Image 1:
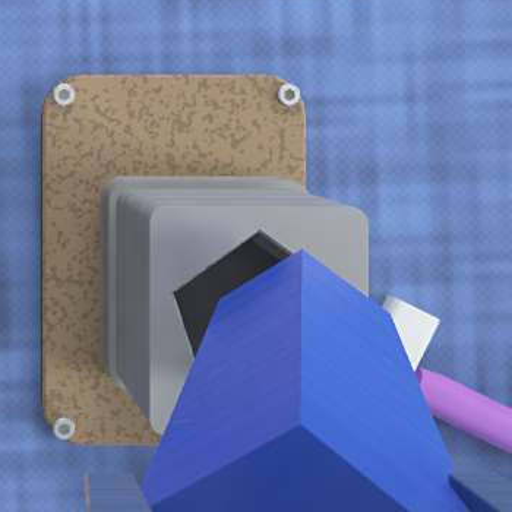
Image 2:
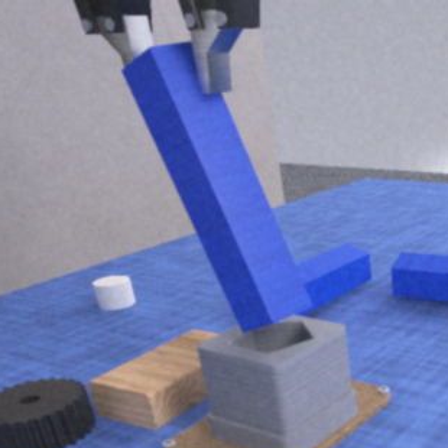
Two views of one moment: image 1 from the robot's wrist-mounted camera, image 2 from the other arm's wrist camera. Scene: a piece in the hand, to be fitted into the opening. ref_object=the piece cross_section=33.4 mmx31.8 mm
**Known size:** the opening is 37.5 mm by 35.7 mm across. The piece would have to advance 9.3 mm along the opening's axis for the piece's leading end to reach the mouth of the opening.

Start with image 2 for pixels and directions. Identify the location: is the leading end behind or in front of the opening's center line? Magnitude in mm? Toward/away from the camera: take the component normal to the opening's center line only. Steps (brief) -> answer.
Image 2: leading end at [279, 318], opening at [272, 335]
Image 1: leading end at [302, 332], opening at [259, 321]
Let g be the gap along the axis, d the offset away from image 2's camera, and s the offset to the right in image 2
s ≈ 4.2 mm
In image 2 it looks 7.2 mm out along the axis: 0.93 g + 0.37 d = 7.2
In image 1 it looks 7.9 mm out along the axis: 0.41 g - 0.9 d + 0.15 s = 7.9
Solving: g = 9.3 mm, d = -3.9 mm
=> in front, 3.9 mm
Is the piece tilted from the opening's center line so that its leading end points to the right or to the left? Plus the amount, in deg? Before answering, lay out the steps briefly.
Leading end at [279, 318]
50 mm back along its center line: [231, 209]
If it were straight, that would be at [262, 205]
The difference has a component of 31.8 px to the left
At about 2.45 px/mm, that's 31.8 / 2.45 = 13.0 mm
Its rear end leans asin(13.0 / 50) = 15° that way, so its leading end points to the right
=> right, 15 degrees
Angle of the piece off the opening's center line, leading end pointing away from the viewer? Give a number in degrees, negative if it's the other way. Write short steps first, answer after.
If it were straight, the piece would be seen about 70° from end-on
It's seen about 87° from end-on
Its rear end leans 87 - 70 = 17° away from the viewer, so its leading end points toward the viewer
=> -17
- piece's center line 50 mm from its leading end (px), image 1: [302, 405]
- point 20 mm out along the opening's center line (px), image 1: [295, 348]
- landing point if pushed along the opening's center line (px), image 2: [282, 337]
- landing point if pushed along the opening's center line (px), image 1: [284, 320]
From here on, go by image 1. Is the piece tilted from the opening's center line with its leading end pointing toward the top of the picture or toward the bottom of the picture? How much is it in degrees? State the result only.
down, 1 degree
